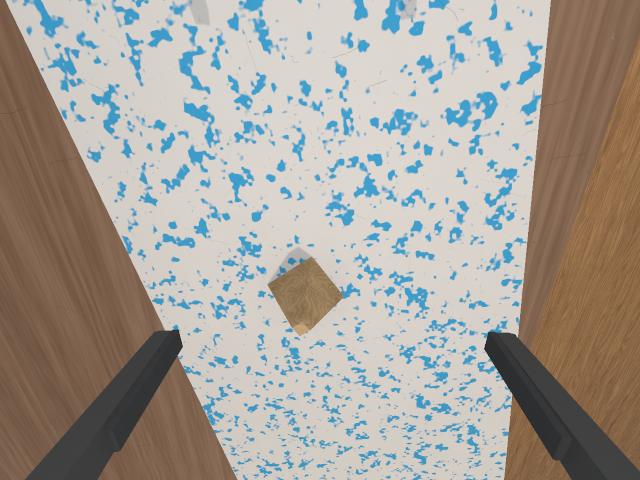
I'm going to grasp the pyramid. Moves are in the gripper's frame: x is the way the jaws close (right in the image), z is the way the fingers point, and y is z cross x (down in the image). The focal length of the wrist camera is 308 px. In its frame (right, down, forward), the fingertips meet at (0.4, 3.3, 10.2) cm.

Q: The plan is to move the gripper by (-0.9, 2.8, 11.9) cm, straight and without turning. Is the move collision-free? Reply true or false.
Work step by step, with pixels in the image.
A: Path of the gripper's tip: (330, 338) to (318, 252)
Height above the table: 14.1 cm to 2.2 cm
Nothing is in the way.
Answer: true

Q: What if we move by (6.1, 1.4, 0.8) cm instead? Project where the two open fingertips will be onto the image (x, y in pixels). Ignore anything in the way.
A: (359, 351) and (638, 353)

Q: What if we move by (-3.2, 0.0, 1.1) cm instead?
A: (109, 316) and (381, 317)

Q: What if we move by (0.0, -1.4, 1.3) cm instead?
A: (190, 280) and (475, 281)

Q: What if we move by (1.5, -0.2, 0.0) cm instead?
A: (223, 332) and (533, 334)

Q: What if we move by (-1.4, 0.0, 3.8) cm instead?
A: (187, 278) and (412, 278)

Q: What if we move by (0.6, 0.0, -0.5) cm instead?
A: (193, 349) and (513, 351)

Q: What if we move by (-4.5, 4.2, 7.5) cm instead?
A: (177, 305) and (340, 306)
